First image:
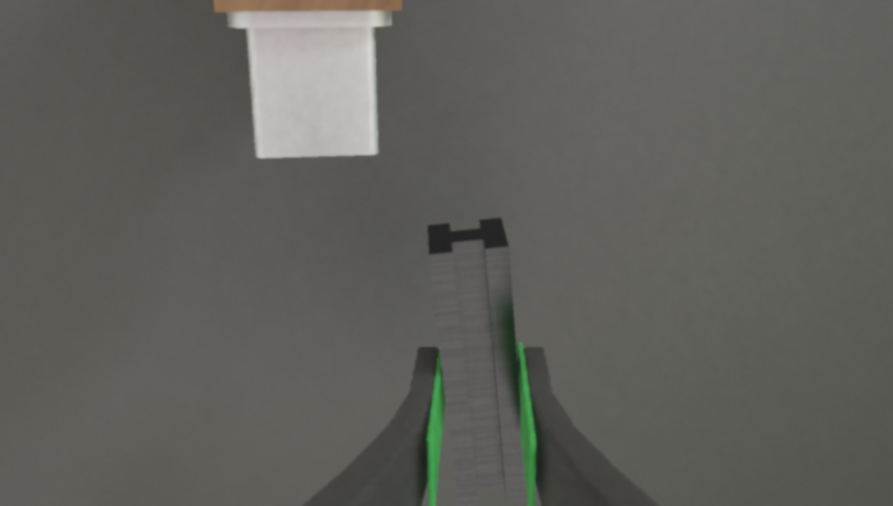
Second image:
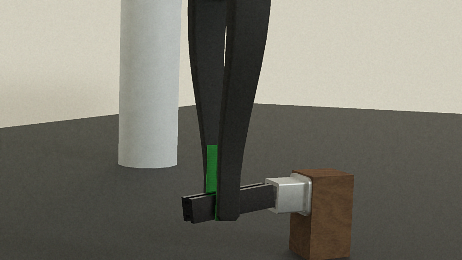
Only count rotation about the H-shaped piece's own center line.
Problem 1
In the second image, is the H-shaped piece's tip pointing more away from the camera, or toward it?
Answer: Away
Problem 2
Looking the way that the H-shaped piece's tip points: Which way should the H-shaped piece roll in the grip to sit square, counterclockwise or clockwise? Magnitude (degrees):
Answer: Counterclockwise, 4°
